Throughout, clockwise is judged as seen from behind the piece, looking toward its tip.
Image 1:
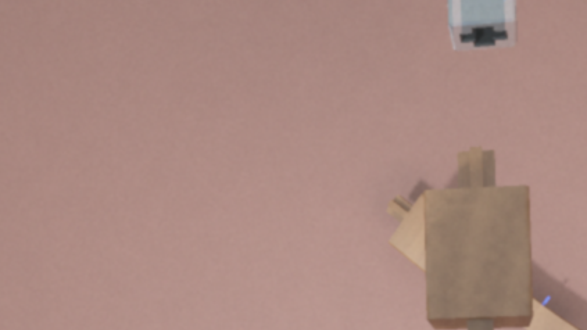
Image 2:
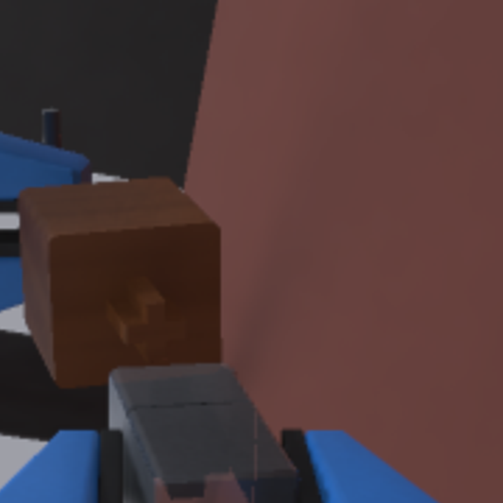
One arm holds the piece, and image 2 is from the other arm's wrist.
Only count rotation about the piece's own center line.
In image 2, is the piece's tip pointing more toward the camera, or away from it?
toward
